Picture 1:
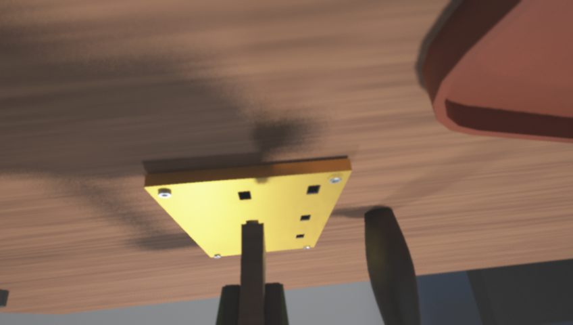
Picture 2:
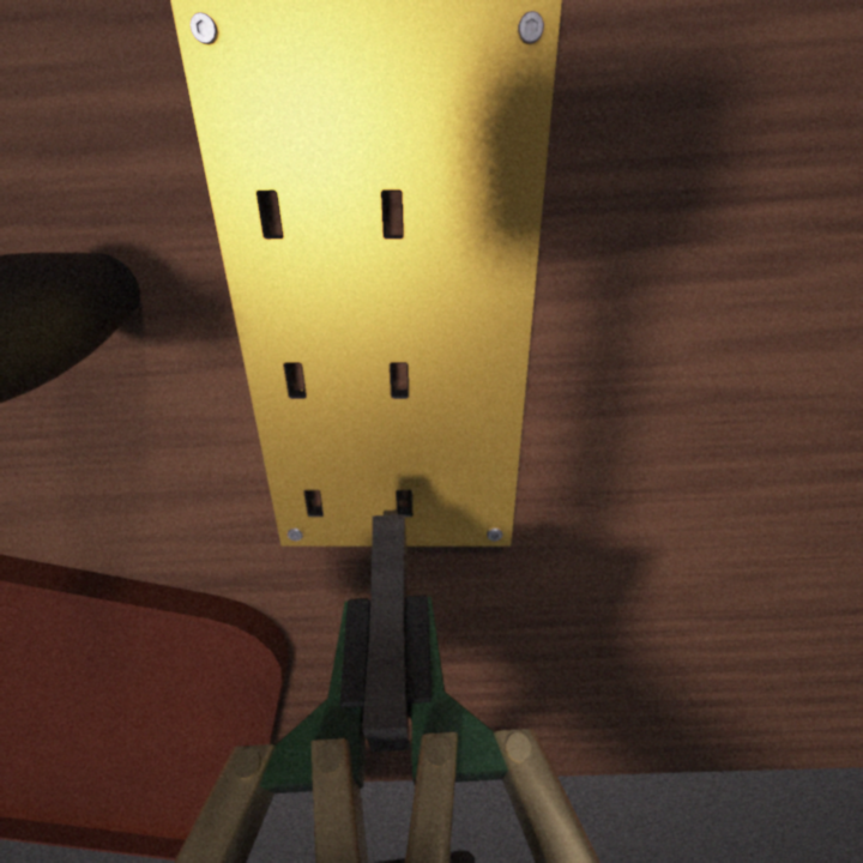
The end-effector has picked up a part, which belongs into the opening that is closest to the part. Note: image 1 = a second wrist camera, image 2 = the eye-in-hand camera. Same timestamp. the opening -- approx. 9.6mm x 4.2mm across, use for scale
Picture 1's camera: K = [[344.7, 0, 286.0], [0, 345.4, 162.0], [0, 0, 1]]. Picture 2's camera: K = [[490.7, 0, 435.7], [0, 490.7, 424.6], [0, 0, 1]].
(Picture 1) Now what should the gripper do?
Swing the part's back end 4° to the right and 18° away from the viewer, pivoting on its tip. Move the part 3.1 mm to the left and 3.6 mm toward the viewer. Then guide it straight in.
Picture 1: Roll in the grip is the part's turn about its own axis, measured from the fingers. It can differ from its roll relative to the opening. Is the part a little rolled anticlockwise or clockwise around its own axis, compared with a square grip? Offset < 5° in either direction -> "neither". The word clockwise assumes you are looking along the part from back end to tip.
neither
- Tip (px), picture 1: (254, 225)
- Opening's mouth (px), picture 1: (244, 195)
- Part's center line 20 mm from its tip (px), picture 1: (253, 273)
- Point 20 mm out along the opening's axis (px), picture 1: (247, 246)
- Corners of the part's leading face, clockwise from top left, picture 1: (249, 219), (258, 219), (259, 231), (250, 231)
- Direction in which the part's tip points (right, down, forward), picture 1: [-0.05, -0.73, 0.68]
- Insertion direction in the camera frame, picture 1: [-0.10, -0.90, 0.42]
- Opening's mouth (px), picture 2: (404, 503)
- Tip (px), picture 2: (391, 518)
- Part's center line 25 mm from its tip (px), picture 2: (389, 605)
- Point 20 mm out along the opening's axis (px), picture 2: (400, 549)
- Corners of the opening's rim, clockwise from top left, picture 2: (396, 490), (410, 490), (411, 516), (398, 516)
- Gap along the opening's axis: 11.4 mm
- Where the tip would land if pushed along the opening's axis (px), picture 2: (394, 493)
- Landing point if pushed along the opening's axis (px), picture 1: (252, 198)
